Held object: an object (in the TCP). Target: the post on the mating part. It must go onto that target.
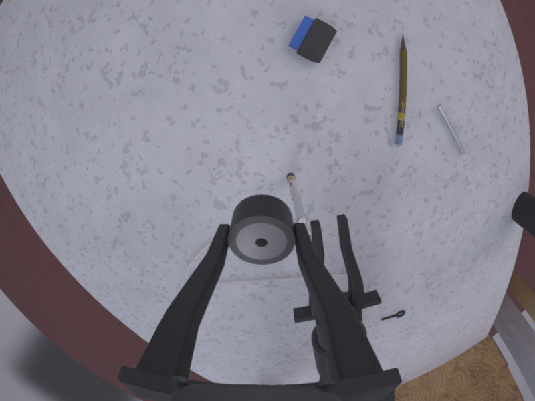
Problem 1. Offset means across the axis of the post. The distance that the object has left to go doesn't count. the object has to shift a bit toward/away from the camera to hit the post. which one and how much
away, 6.6 mm
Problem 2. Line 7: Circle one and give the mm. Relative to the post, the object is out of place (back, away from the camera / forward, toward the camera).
Forward, toward the camera, 6.6 mm
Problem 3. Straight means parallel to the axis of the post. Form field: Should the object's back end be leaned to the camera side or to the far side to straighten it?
The back end should be leaned 7° to the camera side.
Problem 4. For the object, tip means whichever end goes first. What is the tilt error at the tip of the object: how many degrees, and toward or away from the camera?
7° toward the camera
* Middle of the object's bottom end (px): (262, 219)
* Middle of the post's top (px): (302, 221)
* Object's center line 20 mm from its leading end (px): (261, 241)
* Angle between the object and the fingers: 8 degrees
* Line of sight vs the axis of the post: 32 degrees
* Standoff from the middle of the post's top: 2.7 mm
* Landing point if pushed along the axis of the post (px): (262, 217)
